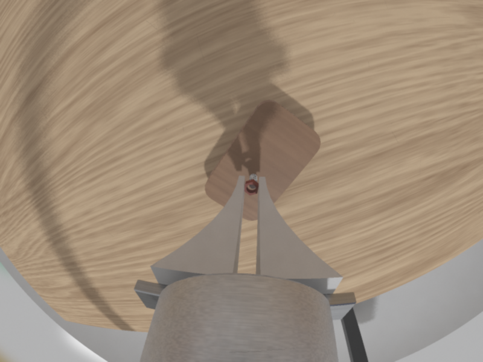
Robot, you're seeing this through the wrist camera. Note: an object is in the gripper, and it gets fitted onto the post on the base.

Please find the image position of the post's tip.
[253, 185]
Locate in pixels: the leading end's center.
[251, 185]
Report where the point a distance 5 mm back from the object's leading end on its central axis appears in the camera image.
[251, 188]
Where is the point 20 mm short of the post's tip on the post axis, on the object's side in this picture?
[252, 198]
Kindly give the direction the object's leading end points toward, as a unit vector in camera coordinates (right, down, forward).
[0.13, -0.42, 0.90]
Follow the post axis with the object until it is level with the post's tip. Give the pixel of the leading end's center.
[251, 185]
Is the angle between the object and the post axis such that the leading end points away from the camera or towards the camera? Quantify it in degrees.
Can't tell exactly from this view: somewhere between 21 degrees towards and 16 degrees away. A closer look or another angle would help.
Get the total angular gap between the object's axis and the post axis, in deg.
4 degrees
